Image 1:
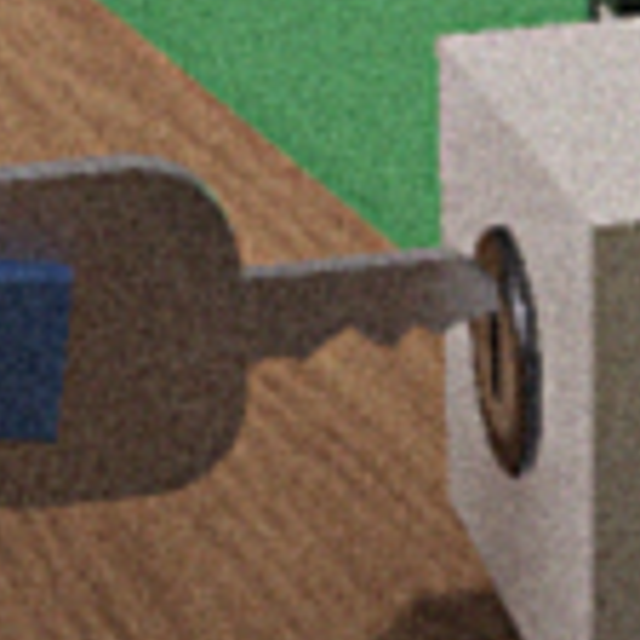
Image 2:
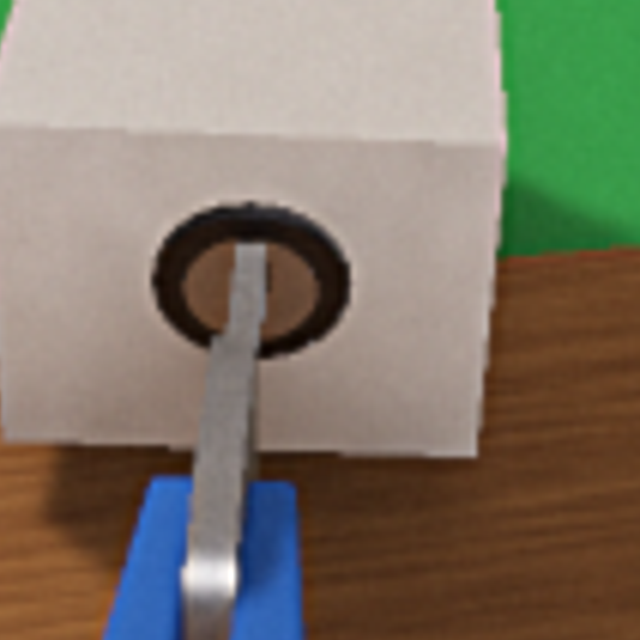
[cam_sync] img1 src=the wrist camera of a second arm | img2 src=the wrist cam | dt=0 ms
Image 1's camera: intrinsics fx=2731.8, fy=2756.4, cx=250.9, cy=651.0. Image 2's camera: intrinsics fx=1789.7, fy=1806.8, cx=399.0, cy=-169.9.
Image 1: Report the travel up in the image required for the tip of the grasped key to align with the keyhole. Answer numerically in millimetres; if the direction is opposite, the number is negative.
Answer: -4.9

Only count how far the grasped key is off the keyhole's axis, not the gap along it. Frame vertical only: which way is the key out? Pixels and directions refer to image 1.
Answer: Toward the top

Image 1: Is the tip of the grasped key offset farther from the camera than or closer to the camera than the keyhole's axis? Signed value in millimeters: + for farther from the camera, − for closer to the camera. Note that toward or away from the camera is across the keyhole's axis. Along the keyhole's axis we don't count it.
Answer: -2.1

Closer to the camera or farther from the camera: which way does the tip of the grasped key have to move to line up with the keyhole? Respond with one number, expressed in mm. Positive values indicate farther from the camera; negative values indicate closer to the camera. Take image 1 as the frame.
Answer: +2.1

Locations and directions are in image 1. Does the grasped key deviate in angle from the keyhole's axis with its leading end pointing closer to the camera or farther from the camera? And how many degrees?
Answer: 0°
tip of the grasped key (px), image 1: (492, 290)
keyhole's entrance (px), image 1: (495, 353)
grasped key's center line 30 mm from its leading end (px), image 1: (117, 331)
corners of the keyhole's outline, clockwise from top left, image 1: (489, 300), (499, 314), (500, 406), (491, 391)
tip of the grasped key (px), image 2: (252, 250)
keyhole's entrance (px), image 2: (251, 289)
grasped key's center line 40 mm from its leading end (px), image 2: (216, 607)
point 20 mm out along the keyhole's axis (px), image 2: (234, 450)
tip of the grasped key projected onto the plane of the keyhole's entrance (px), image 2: (252, 249)
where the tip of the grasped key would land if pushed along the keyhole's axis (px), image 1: (494, 290)
